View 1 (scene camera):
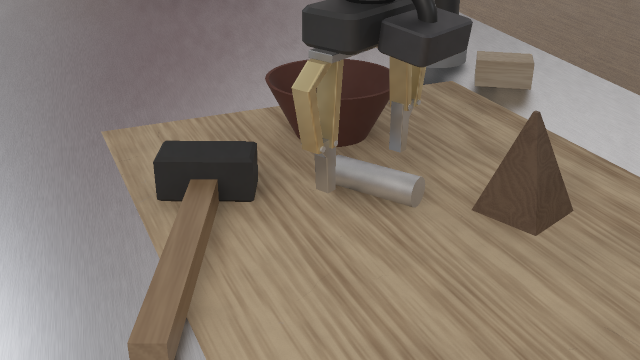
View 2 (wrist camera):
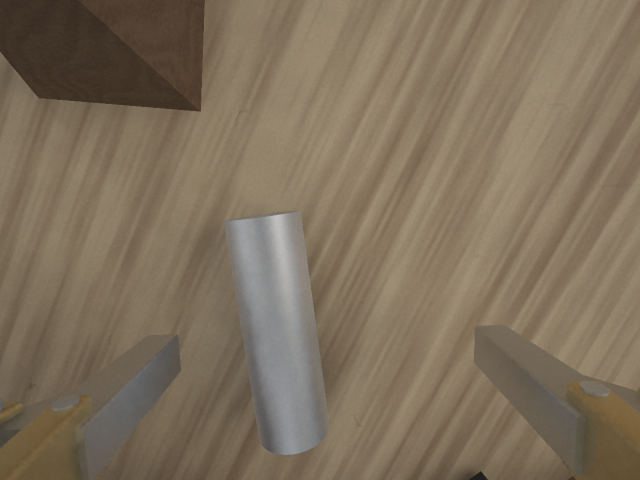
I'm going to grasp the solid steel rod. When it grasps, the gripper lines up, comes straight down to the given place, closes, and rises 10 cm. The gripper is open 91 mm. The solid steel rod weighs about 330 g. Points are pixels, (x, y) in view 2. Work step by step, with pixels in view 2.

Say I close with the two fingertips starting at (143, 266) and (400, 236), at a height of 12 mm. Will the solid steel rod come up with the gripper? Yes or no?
Way in: clear.
The fingers overlap it by 15 mm from their tips.
Width at the pads: 25 mm
Once gripped, the pads press on it head-on.
Weight: about 330 g
Center of mass: (279, 326), 27 mm horizontally from the middle of where it's gripped
The pads can hold that.
Answer: Yes
